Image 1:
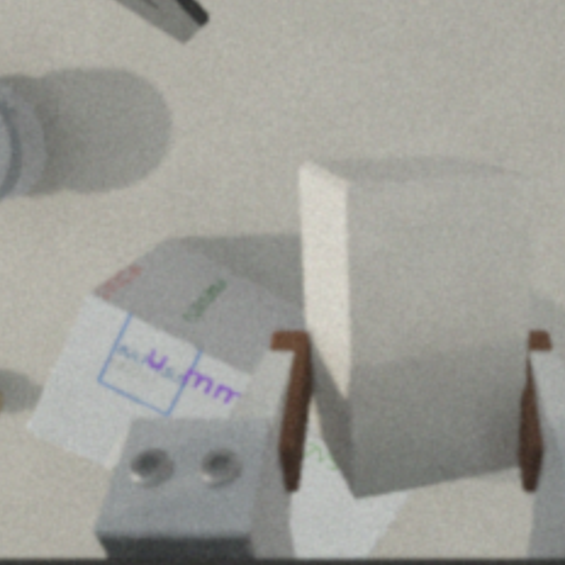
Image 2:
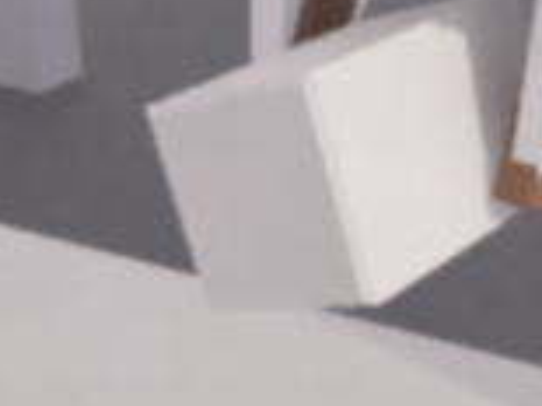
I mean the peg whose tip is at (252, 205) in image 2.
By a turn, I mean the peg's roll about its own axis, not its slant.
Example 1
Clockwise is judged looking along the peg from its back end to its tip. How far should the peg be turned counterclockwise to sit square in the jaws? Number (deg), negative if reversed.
+20
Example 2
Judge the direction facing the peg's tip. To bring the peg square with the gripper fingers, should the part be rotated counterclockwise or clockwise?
clockwise
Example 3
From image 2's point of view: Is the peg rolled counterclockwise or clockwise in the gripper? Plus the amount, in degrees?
20° counterclockwise
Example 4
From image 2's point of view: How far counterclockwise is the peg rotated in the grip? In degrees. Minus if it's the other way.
+20
